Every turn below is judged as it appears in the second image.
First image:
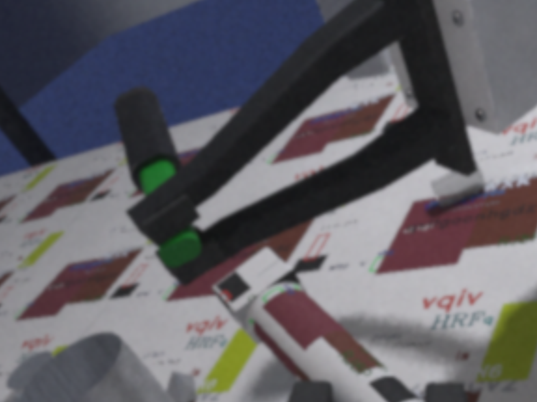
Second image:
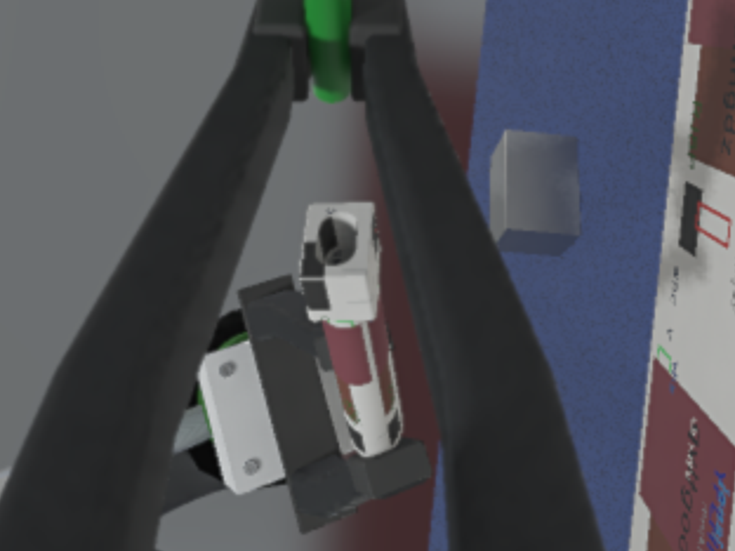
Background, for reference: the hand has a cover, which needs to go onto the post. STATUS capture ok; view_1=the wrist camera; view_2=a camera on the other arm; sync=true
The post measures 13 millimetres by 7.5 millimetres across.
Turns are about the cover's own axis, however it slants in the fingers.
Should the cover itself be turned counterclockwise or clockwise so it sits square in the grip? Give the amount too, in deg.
Counterclockwise, 20°
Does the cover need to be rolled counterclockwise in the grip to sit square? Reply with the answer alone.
Yes
